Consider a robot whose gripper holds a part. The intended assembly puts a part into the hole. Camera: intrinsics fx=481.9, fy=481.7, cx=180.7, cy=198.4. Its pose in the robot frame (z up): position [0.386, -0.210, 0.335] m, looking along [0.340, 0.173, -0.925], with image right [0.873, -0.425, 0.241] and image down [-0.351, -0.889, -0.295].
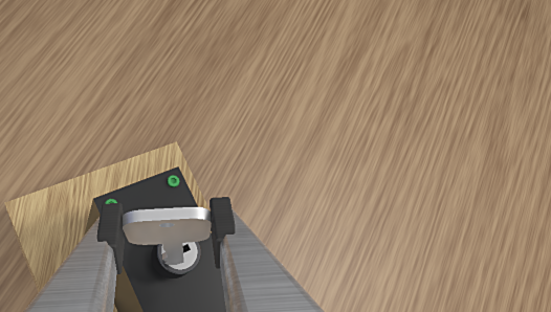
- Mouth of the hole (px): [179, 251]
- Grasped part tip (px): [173, 262]
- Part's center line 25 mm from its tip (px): [170, 245]
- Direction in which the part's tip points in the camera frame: [0.02, 0.34, 0.94]
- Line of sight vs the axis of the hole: 18°
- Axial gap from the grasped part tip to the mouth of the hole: 2 mm
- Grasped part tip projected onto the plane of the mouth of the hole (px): [171, 263]
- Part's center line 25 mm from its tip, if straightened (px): [190, 248]
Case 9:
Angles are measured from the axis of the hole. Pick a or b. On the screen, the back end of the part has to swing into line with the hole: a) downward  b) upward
a
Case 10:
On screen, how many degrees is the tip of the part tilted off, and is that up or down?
2°, down
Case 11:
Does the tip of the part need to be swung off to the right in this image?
No.
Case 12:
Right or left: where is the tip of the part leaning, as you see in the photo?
right
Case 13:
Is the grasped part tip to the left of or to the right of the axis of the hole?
Left
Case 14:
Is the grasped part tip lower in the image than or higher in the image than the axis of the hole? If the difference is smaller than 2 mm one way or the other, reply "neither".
Lower
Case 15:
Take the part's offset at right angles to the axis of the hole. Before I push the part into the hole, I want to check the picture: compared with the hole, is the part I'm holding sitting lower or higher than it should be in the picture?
lower
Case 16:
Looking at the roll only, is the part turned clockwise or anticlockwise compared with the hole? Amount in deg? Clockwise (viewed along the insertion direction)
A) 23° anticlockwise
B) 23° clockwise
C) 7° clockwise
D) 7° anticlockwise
B
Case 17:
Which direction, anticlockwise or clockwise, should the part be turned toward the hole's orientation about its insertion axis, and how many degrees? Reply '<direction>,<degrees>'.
anticlockwise,23
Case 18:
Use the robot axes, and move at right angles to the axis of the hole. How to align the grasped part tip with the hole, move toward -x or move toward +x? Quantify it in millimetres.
5 mm +x
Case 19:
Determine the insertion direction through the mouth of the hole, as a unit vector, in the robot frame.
[0.00, 0.00, -1.00]
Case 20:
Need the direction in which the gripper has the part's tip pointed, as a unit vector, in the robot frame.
[0.21, -0.15, -0.97]
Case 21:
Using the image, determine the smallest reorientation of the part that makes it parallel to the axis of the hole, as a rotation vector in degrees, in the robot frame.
[9, 12, 0]
